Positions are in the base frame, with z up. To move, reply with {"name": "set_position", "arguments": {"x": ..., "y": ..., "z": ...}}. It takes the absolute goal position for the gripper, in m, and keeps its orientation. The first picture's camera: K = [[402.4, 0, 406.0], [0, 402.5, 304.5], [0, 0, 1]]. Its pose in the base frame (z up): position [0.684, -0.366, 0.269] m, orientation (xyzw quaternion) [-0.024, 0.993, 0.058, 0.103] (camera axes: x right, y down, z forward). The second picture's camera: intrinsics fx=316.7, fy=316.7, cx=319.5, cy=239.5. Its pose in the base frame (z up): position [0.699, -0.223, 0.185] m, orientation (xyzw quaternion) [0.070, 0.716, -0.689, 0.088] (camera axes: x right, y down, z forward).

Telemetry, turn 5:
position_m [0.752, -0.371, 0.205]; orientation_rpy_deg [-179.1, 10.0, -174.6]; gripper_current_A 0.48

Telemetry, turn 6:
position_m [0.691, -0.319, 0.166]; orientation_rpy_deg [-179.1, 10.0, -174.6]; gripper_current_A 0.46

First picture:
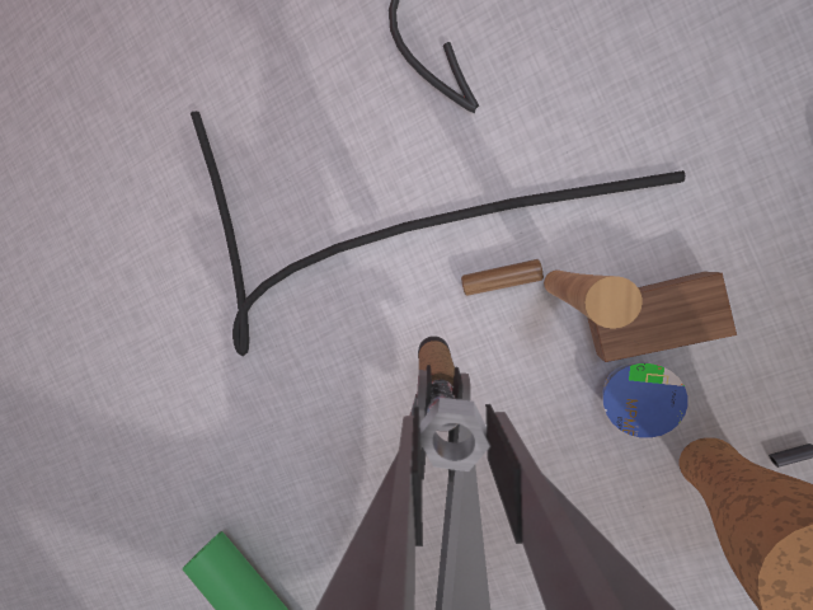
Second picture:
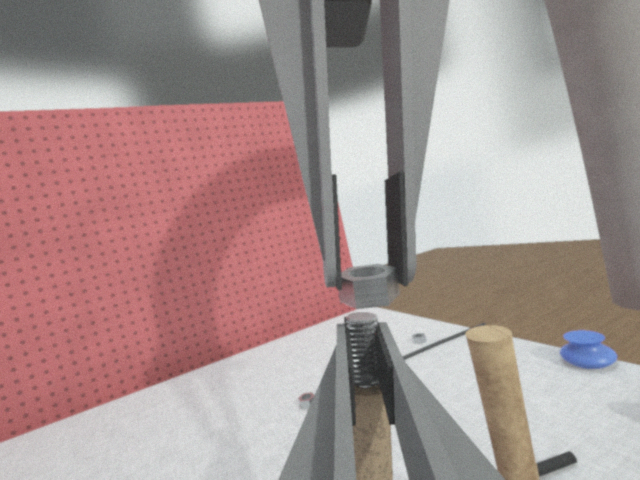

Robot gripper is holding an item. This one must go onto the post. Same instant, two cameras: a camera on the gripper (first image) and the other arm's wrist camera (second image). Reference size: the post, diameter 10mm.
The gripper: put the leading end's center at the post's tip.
{"name": "set_position", "arguments": {"x": 0.695, "y": -0.319, "z": 0.161}}
